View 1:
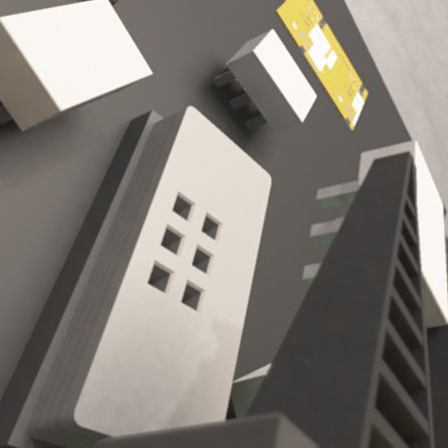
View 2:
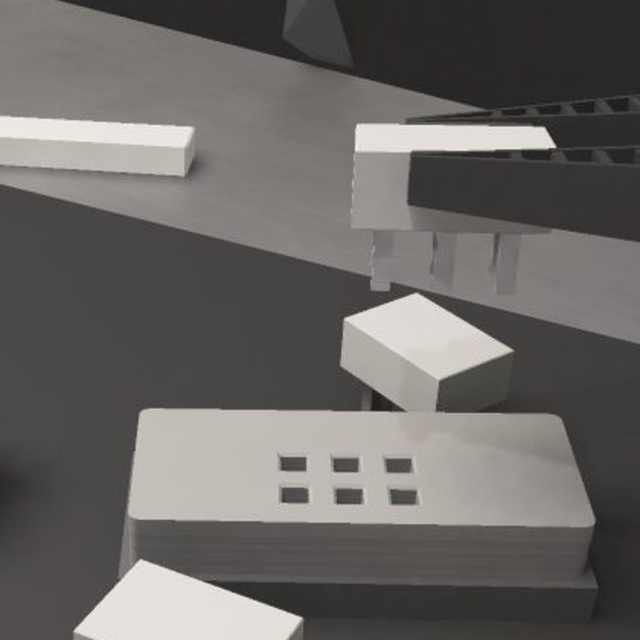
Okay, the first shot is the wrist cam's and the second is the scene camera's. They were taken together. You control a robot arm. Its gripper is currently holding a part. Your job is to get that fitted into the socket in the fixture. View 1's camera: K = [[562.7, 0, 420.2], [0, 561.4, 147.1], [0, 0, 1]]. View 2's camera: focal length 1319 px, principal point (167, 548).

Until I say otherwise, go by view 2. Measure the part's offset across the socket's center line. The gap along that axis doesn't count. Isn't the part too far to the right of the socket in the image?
Yes

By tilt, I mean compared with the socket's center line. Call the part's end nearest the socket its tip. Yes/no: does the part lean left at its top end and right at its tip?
yes

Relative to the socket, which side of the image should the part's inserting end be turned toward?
Left

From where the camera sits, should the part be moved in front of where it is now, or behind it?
in front

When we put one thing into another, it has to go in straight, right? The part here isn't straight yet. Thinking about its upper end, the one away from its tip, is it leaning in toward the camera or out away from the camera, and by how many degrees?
Out away from the camera, 10 degrees.

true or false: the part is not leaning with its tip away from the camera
true
